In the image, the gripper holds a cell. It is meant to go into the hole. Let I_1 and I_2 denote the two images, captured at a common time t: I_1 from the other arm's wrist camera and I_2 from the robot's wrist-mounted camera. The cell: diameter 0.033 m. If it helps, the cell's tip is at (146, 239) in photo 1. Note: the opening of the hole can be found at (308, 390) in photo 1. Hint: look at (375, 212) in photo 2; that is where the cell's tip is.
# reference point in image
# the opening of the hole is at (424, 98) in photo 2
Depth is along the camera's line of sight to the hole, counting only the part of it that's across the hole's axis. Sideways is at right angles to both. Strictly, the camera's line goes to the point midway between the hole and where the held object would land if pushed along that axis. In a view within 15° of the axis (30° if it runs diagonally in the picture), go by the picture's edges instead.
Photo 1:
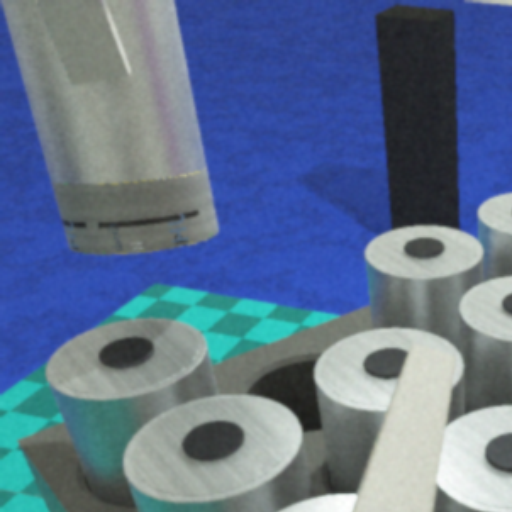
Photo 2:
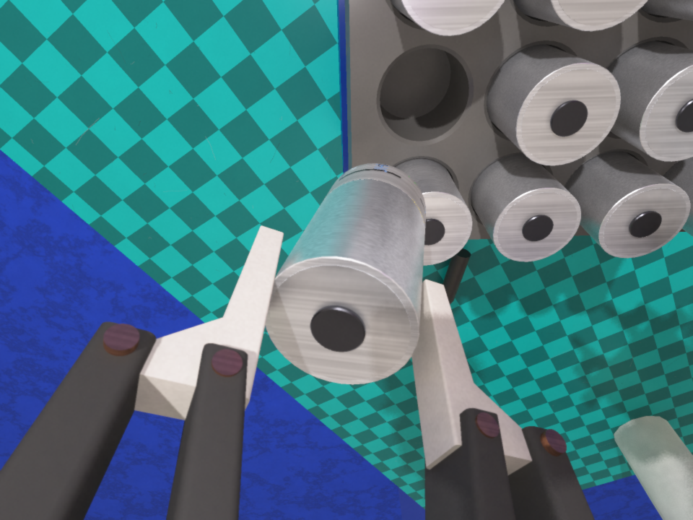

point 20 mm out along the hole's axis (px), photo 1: (298, 327)
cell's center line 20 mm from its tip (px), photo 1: (126, 153)
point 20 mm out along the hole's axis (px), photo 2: (435, 114)
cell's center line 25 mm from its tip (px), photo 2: (364, 247)
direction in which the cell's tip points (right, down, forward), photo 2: [0.19, -0.50, 0.85]
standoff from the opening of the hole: 43.9 mm
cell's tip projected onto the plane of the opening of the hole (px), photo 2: (366, 160)
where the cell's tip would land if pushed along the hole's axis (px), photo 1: (187, 388)

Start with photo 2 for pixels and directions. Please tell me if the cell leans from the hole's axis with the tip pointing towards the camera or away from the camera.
away

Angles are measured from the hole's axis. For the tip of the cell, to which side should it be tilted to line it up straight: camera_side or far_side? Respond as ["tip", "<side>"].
["tip", "camera_side"]

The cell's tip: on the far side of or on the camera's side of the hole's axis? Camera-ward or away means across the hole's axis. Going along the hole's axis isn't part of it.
far side

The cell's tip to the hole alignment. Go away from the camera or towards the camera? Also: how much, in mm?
13.9 mm towards

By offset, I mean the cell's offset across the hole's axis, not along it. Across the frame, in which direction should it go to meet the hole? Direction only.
right

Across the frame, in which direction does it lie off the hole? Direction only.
left
